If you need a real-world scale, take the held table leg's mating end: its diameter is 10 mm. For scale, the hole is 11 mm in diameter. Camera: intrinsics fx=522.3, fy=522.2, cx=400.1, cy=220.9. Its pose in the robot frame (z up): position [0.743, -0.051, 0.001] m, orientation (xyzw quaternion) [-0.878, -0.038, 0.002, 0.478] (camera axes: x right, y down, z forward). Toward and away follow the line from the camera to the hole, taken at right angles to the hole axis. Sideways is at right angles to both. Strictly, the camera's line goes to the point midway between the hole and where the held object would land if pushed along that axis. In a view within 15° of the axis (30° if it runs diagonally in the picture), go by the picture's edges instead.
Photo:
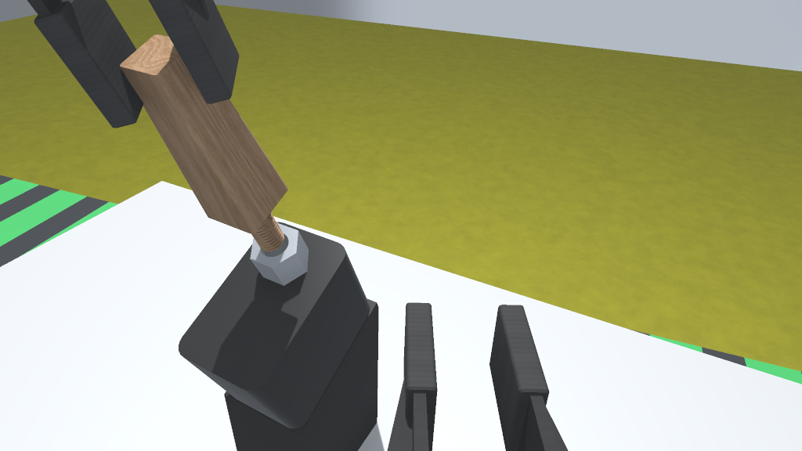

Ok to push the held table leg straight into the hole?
Yes. It's lined up and straight, so slide it straight in.
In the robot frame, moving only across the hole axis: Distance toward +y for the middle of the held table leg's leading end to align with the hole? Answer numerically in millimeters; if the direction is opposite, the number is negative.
0.1
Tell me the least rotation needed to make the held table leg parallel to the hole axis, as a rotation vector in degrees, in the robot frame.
[0, 0, 0]
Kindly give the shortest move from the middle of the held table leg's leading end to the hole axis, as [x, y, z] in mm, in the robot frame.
[0.0, 0.1, 0.0]
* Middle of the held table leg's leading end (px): (272, 241)
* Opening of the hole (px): (274, 244)
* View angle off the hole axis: 41 degrees
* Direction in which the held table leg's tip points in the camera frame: [0.15, 0.59, 0.79]
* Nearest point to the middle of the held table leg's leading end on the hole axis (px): (272, 241)
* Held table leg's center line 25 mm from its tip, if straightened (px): (245, 199)
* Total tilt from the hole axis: 0 degrees
